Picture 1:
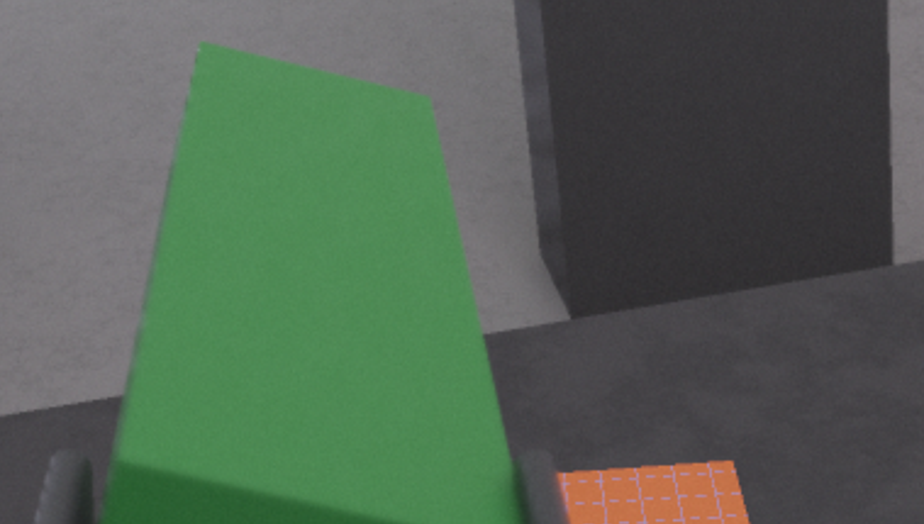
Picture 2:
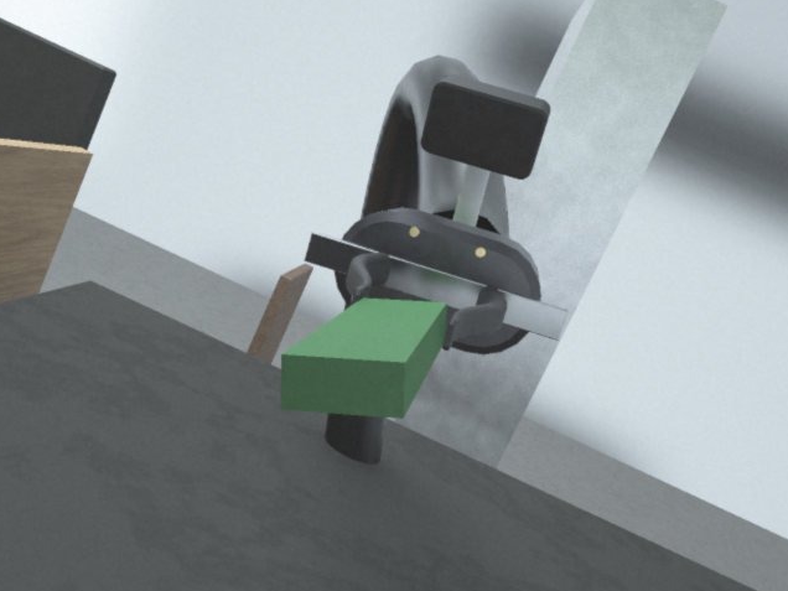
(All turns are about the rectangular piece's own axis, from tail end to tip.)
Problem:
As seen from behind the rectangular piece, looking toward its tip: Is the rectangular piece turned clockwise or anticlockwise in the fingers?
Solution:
clockwise

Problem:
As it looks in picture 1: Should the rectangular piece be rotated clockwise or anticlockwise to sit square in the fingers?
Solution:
anticlockwise

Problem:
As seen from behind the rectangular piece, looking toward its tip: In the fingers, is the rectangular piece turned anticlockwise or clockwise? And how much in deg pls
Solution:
14.3° clockwise

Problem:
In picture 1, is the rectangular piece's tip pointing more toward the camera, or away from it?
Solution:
away
